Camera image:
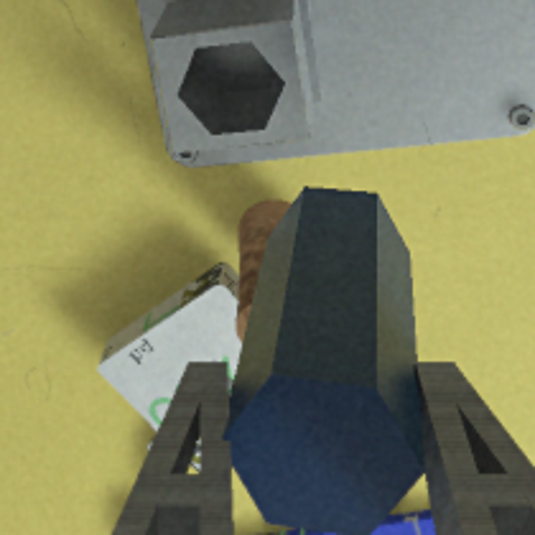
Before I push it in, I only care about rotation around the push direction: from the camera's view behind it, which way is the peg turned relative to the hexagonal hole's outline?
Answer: Clockwise
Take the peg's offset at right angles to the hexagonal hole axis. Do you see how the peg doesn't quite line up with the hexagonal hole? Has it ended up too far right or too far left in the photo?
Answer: It's ended up too far right.
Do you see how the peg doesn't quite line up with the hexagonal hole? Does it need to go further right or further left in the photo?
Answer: It needs to go further left.
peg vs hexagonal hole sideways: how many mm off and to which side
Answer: 21.5 mm, right
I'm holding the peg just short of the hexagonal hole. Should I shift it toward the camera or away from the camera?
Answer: I should shift it toward the camera.
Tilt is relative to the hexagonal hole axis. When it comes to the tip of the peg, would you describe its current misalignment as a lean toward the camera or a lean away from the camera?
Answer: Away
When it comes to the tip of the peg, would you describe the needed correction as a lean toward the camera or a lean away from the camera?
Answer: Toward
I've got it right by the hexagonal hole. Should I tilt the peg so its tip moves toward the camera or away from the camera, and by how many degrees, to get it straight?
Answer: Tip toward the camera, 3°
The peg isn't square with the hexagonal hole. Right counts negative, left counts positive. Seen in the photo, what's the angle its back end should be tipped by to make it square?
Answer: -4°
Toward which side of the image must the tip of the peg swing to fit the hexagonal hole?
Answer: Left
